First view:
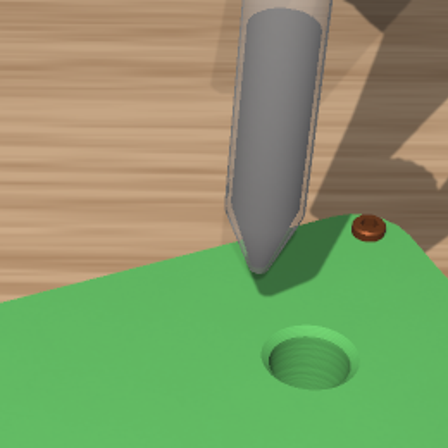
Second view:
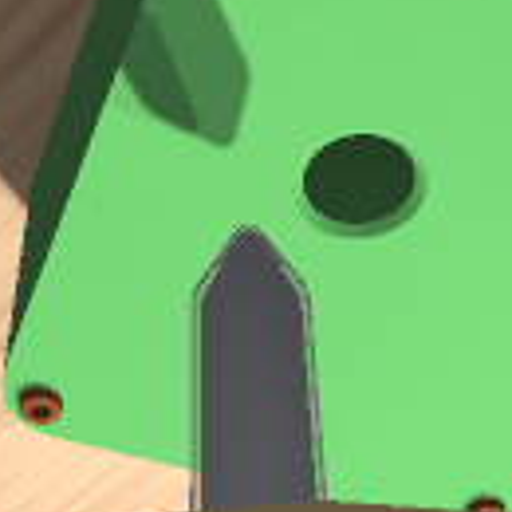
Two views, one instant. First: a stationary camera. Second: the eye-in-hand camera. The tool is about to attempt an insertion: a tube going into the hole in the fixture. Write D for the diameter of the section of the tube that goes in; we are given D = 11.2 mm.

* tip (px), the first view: x=258, y=267
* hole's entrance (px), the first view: x=310, y=357
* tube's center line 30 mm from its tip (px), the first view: x=278, y=79
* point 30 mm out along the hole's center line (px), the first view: x=334, y=178
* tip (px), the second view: x=248, y=234
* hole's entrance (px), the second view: x=359, y=186
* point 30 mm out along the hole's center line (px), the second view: x=385, y=394
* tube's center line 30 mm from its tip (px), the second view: x=257, y=462
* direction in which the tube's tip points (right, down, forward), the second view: [-0.01, -0.68, 0.74]
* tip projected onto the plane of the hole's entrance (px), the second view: x=246, y=181
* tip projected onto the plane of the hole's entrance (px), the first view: x=253, y=315
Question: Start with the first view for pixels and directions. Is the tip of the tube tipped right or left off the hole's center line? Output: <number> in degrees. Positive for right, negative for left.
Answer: 0
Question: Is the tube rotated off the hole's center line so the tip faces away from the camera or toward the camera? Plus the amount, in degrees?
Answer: 0 degrees
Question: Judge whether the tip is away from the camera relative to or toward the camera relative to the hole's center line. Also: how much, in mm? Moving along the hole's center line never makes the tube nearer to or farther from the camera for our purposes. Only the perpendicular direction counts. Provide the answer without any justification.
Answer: away, 7.9 mm
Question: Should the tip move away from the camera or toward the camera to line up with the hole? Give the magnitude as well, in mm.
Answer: toward, 7.9 mm
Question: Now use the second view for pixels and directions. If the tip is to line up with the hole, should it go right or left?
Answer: right
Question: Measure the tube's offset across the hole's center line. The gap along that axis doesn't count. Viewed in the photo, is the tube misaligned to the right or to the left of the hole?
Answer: Left
